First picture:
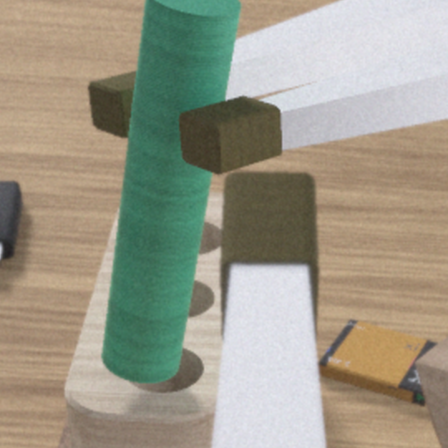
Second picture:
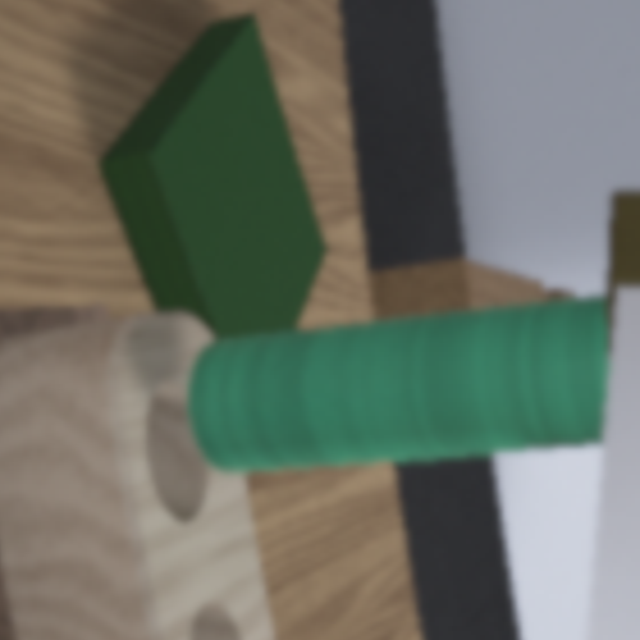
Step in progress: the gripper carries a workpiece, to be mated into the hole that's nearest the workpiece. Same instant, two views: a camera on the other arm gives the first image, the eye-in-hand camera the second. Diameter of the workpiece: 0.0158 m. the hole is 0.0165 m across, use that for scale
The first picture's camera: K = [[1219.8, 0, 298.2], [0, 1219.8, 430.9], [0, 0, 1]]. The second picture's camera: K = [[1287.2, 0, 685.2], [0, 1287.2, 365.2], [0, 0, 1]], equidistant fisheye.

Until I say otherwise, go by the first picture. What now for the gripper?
Swing the workpiece's back end 10 degrees to the left, pivoting on its tip. Shift the workpiece 5 mm to the right and 4 mm further from the camera. Then slide it straight in.
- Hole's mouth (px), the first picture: x=164, y=368
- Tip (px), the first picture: x=140, y=359
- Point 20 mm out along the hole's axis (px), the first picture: x=160, y=287
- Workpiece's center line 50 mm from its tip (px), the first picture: x=174, y=132
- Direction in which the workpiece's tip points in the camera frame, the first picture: [-0.20, 0.77, 0.61]
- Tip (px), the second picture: x=224, y=406
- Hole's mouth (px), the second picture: x=178, y=452
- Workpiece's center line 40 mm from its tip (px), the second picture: x=541, y=375
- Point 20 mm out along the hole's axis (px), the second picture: x=335, y=431
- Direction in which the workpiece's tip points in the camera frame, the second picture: [-0.97, 0.09, 0.22]
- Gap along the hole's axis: 5 mm
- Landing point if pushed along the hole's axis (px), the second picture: x=186, y=412
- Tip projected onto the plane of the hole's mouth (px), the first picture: x=141, y=380
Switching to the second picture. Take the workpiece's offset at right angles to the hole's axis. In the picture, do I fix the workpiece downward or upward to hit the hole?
Fix it downward in the picture.
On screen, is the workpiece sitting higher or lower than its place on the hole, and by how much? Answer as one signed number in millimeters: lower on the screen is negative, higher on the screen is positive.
+5 mm
